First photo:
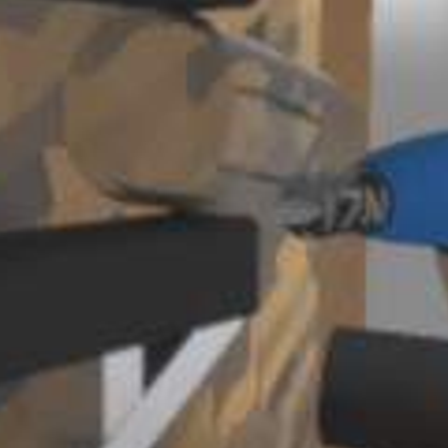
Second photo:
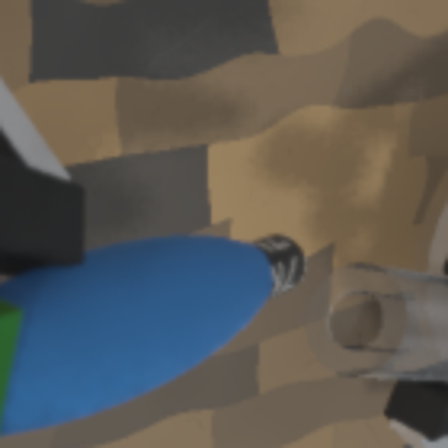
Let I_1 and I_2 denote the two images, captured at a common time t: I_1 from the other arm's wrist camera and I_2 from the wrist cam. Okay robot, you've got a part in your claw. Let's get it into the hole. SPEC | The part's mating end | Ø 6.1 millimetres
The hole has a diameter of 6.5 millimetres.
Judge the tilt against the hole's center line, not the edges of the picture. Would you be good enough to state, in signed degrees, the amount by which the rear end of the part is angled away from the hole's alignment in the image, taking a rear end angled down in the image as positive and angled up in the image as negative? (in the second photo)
+13°
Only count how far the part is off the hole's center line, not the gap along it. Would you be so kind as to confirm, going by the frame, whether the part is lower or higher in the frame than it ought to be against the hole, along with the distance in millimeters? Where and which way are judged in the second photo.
Higher, 5 mm
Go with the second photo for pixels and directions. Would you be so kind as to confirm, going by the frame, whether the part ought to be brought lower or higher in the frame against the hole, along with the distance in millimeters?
Lower, 5 mm
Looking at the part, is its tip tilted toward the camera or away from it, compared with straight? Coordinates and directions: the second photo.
away
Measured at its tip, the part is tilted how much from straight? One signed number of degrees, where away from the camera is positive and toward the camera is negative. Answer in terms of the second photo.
+14°
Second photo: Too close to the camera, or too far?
Too far.
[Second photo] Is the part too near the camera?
No
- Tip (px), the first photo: (302, 206)
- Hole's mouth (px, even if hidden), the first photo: (287, 145)
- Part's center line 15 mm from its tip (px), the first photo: (396, 194)
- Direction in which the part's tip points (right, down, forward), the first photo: [-0.69, 0.02, -0.72]
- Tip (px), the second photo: (278, 263)
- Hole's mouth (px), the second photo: (354, 320)
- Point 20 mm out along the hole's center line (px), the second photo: (237, 307)
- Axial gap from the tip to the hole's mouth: 1.2 cm
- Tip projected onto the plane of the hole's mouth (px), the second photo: (348, 274)
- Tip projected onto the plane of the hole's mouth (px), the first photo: (247, 196)
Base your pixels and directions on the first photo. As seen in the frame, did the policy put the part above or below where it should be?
Below
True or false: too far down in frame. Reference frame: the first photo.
True
